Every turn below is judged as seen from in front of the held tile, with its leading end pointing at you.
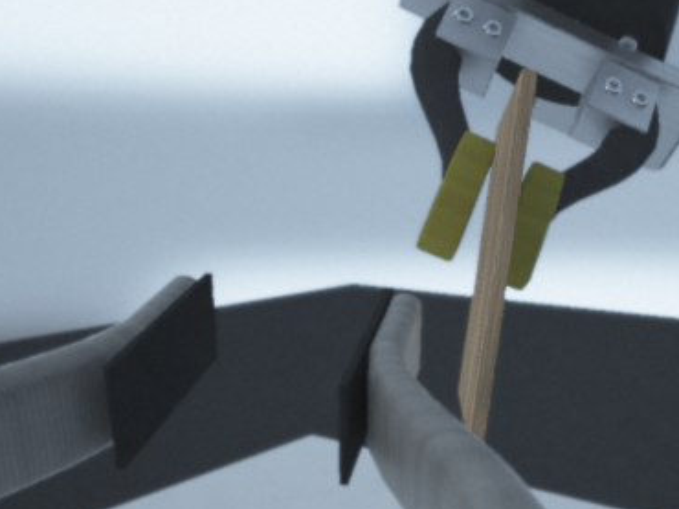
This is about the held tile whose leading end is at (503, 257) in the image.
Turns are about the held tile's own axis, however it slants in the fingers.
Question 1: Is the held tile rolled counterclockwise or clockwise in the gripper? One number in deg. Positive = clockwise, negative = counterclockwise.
-14
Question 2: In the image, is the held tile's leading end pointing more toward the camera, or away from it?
Toward
